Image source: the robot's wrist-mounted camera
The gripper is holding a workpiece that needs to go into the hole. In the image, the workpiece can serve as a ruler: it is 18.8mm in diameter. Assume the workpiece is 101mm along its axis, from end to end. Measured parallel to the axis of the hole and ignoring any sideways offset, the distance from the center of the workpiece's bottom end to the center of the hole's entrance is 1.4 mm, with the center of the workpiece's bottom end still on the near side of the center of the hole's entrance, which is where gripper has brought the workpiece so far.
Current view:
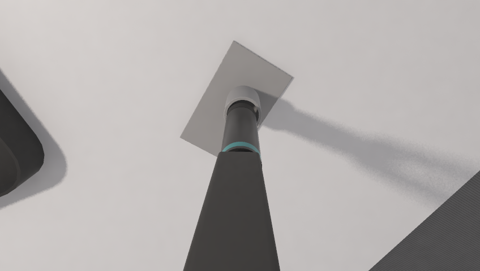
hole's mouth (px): (242,115)
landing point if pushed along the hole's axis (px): (241,115)
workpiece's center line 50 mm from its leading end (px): (240,151)
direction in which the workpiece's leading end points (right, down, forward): [0.01, -0.40, 0.92]
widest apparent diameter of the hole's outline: 32 px
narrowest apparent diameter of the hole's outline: 30 px
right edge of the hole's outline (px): (258,115)
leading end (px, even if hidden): (241,116)
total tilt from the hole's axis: 0°
